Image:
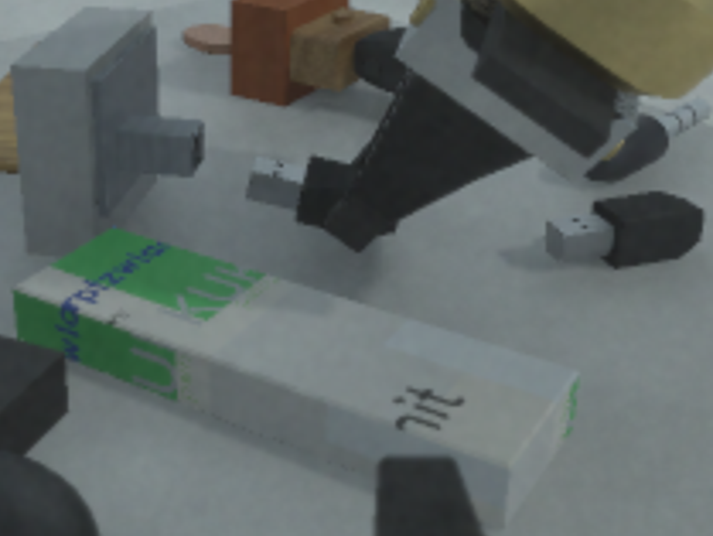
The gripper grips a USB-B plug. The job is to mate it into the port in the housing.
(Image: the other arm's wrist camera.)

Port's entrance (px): (198, 149)
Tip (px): (250, 175)
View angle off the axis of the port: 75°
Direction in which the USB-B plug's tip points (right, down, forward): [-0.97, -0.23, 0.05]
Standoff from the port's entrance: 10.9 mm
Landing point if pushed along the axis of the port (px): (204, 171)
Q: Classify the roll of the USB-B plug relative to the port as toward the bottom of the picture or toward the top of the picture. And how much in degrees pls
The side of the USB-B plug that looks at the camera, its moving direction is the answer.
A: Can't tell exactly from this view: probably between 5° down and 50° down. I'd look again from closer, or from another side.
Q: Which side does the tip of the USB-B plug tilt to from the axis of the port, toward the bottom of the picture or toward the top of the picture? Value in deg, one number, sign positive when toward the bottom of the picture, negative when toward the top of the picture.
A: -8
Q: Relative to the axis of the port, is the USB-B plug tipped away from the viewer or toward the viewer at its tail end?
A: Away
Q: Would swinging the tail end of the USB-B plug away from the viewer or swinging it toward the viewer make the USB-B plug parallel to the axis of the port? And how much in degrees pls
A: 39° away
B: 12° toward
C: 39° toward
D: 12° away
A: B
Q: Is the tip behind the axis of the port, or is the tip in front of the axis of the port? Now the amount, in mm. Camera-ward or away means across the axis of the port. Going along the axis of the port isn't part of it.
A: Hard to tell from this view: somewhere between 3.0 mm behind and 16.0 mm behind. I'd look again from closer, or from another side.
